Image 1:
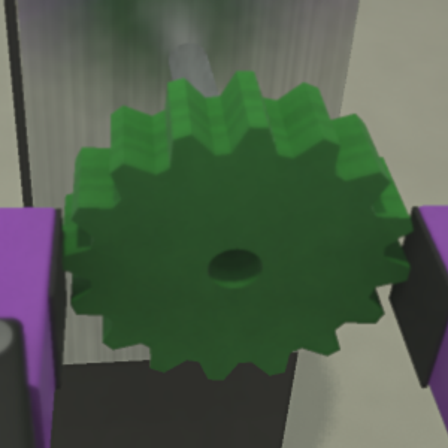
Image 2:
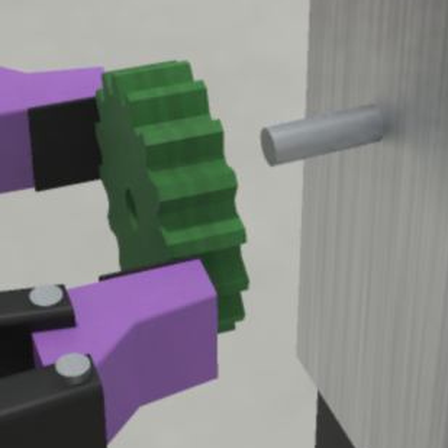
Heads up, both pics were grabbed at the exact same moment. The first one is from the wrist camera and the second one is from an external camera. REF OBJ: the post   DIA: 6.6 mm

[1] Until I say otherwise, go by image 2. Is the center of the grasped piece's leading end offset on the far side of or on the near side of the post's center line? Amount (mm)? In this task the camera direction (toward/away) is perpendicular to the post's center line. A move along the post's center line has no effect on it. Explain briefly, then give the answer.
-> Image 2: leading end at [204, 194], post at [268, 147]
Image 1: leading end at [224, 206], post at [205, 126]
Let g be the gap along the axis, d the offset away from image 2's camera, and s the offset downward in image 2
s ≈ 5.2 mm
In image 2 it looks 11.7 mm out along the axis: 0.95 g + 0.32 d = 11.7
In image 1 it looks -0.3 mm across the axis (right is positive): -0.92 d + 0.4 s = -0.3
Solving: g = 11.4 mm, d = 2.6 mm
Answer: far side, 2.6 mm
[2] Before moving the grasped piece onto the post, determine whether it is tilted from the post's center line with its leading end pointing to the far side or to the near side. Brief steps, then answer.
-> If it were straight, the grasped piece would be seen about 73° from end-on
It's seen about 77° from end-on
Its rear end leans 77 - 73 = 4° to the far side, so its leading end points to the near side
Answer: near side
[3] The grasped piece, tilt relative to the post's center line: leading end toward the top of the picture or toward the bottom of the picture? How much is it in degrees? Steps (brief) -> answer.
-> Leading end at [204, 194]
10 mm back along its center line: [144, 207]
If it were straight, that would be at [145, 208]
The difference has a component of 1.9 px toward the top of the picture
At about 6.26 px/mm, that's 1.9 / 6.26 = 0.3 mm
Its rear end leans asin(0.3 / 10) = 2° that way, so its leading end points toward the bottom of the picture
Answer: down, 2 degrees
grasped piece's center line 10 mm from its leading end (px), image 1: [233, 257]
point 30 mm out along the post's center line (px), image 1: [244, 273]
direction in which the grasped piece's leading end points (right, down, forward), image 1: [0.01, -0.56, 0.83]
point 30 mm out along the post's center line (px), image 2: [89, 187]
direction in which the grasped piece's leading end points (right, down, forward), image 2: [0.91, -0.19, 0.38]
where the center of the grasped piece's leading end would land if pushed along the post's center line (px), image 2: [270, 179]
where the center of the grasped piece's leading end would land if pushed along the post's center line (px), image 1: [211, 156]
